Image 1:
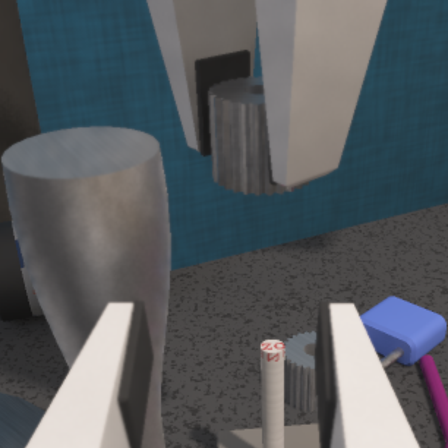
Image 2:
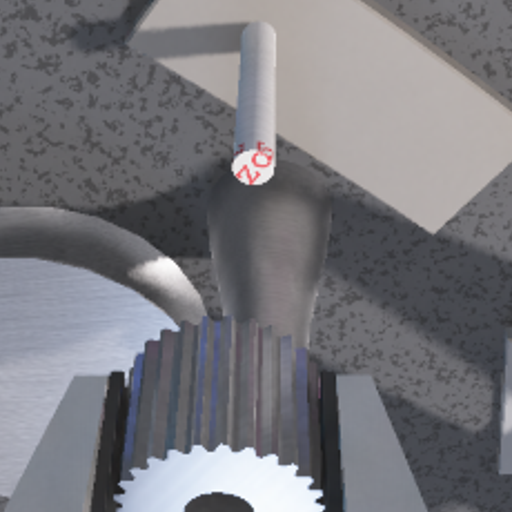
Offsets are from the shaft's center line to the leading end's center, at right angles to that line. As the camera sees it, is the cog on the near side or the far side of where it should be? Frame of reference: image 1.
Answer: the far side
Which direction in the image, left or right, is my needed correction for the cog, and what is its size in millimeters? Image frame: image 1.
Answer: Right, 2 mm
